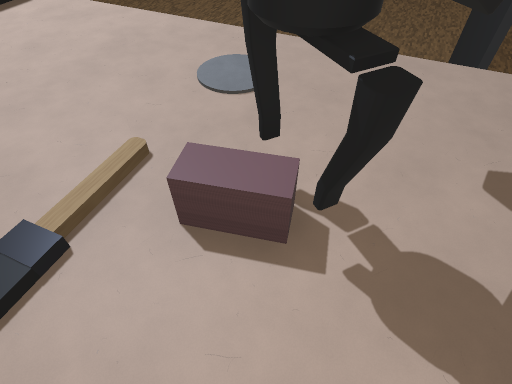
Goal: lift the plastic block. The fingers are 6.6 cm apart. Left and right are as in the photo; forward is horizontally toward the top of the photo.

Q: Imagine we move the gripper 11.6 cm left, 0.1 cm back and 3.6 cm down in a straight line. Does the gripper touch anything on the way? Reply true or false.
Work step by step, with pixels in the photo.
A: Path of the gripper's tip: [294, 165] to [139, 201]
Height above the table: 4.5 cm to 0.9 cm
After 1.5 cm, a finger hits the plastic block at [290, 207].
Answer: true
